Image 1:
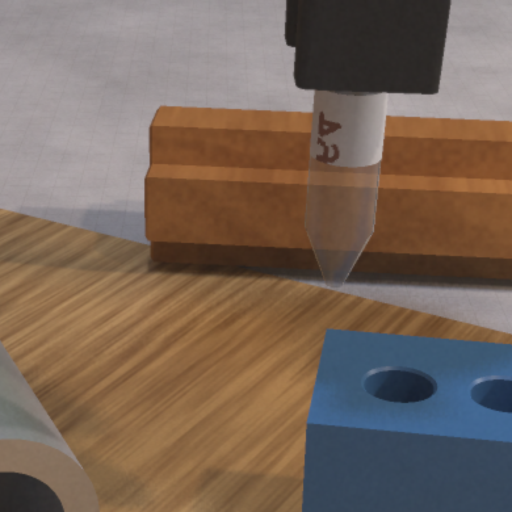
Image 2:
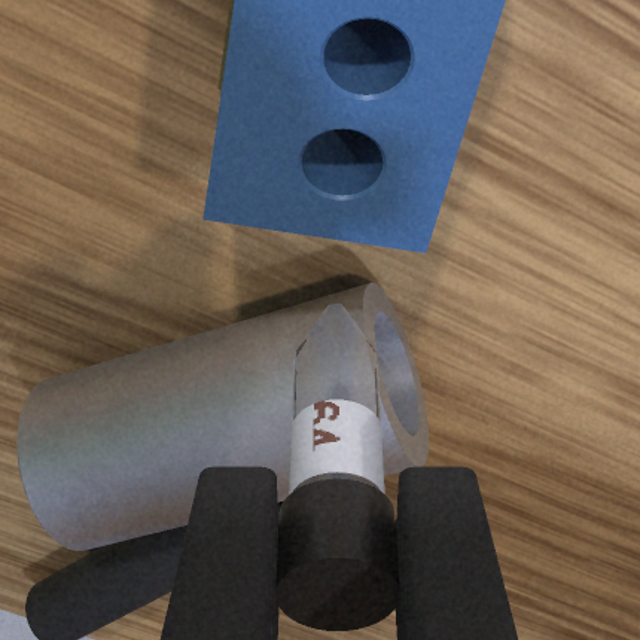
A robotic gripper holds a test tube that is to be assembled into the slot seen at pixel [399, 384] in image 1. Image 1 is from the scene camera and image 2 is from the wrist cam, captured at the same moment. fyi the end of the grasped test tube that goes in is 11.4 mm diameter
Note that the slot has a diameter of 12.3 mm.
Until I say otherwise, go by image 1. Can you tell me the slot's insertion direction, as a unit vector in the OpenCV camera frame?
[-0.02, 0.87, 0.49]

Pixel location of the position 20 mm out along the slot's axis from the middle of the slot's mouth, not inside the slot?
x=408, y=278

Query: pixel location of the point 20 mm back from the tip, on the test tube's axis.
x=344, y=170

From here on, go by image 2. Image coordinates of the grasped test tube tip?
x=335, y=310

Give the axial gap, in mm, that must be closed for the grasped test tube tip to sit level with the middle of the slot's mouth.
18.6 mm

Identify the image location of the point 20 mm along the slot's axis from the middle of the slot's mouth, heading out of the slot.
x=341, y=251

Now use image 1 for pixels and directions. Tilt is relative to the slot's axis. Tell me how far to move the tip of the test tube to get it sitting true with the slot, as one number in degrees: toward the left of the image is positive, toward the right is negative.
-1.5°

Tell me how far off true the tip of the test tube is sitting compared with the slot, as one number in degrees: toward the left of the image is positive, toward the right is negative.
1.5°

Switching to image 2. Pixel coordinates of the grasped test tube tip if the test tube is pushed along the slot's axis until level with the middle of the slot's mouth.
x=336, y=228

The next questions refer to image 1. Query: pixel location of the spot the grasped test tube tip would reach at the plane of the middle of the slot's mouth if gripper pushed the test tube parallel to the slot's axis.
x=328, y=381

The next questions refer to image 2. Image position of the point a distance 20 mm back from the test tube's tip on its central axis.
x=336, y=415

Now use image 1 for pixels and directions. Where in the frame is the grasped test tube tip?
x=334, y=284

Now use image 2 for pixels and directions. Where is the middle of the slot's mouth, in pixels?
x=342, y=165

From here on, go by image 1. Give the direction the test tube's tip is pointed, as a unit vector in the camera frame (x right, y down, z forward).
[-0.05, 0.87, 0.50]

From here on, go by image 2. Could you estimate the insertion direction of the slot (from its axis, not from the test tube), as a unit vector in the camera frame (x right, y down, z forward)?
[0.02, -0.62, 0.79]

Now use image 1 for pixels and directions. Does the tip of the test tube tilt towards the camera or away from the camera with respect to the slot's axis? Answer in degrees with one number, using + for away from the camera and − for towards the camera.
0.7

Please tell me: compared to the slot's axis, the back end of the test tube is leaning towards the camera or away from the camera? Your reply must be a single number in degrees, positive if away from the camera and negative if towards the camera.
-0.7

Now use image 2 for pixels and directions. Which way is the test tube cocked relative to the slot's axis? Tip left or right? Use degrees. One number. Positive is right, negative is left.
-0.9

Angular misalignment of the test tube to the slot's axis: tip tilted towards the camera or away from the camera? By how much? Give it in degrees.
away, 1.4 degrees
